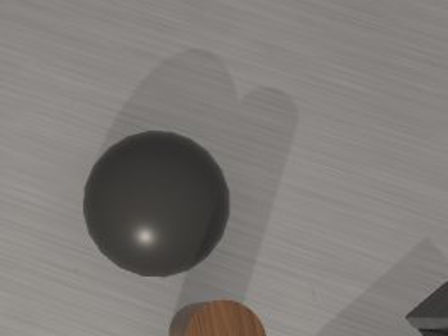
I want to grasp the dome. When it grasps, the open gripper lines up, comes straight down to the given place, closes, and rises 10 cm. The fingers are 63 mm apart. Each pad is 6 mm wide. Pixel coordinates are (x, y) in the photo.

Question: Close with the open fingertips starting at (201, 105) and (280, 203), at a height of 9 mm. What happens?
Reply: The fingers miss it, and close on air.
